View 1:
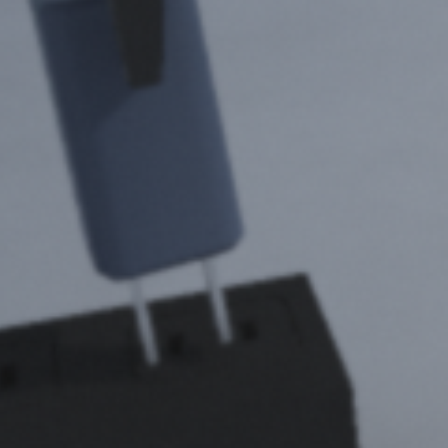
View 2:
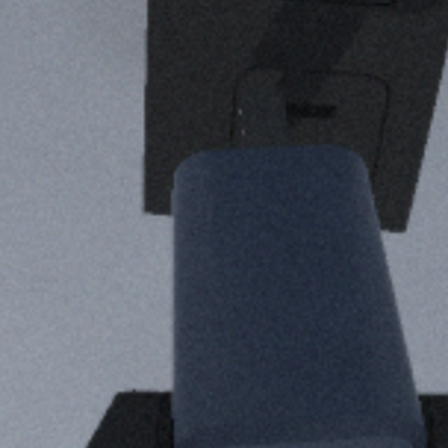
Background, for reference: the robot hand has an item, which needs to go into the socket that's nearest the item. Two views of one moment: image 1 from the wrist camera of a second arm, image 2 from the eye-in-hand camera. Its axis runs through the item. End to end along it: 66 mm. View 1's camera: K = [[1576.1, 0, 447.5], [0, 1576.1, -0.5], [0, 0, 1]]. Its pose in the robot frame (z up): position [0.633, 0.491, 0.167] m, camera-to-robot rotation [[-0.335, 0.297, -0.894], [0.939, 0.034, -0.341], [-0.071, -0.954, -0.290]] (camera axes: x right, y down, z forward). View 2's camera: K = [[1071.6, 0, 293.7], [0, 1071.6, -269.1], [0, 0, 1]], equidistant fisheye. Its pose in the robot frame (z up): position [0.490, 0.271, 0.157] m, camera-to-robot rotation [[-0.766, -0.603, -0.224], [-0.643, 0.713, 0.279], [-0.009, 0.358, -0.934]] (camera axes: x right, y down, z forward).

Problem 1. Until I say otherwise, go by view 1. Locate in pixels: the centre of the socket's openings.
[213, 337]

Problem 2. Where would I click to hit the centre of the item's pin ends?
[187, 347]

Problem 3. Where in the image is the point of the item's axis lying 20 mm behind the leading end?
[164, 239]

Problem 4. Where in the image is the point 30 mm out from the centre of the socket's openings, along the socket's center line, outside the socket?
[193, 180]

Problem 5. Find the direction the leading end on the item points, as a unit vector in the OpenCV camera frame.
[0.16, 0.96, 0.22]

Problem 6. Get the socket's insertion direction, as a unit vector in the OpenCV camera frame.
[0.07, 0.95, 0.29]

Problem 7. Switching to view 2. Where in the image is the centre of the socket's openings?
[305, 141]

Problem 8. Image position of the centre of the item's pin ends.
[261, 126]

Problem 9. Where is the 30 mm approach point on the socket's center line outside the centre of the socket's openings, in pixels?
[305, 288]

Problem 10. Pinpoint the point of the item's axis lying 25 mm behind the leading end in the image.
[273, 240]

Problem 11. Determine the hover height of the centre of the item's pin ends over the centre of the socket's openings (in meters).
0.0027

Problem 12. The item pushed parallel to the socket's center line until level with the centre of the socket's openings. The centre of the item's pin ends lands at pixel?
[262, 114]

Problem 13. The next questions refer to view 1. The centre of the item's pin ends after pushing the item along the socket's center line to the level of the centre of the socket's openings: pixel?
[189, 361]

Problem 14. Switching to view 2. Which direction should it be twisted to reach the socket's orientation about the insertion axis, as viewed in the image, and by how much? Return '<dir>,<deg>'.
clockwise,5

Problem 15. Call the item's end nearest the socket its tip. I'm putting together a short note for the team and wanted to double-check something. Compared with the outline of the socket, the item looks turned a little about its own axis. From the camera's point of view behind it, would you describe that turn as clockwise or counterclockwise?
Counterclockwise

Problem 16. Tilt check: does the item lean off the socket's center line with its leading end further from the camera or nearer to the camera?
Further

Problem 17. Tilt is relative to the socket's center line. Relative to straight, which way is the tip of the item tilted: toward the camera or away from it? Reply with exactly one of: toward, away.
away

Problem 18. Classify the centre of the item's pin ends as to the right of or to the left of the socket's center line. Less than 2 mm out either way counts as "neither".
Left

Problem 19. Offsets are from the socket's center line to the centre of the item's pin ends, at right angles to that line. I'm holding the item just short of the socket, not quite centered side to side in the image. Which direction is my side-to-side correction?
Rightward.

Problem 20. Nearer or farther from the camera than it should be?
nearer

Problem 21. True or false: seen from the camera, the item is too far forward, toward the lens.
True

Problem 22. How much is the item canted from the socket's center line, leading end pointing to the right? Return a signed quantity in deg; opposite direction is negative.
-5

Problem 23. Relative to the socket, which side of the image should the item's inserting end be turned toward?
Right
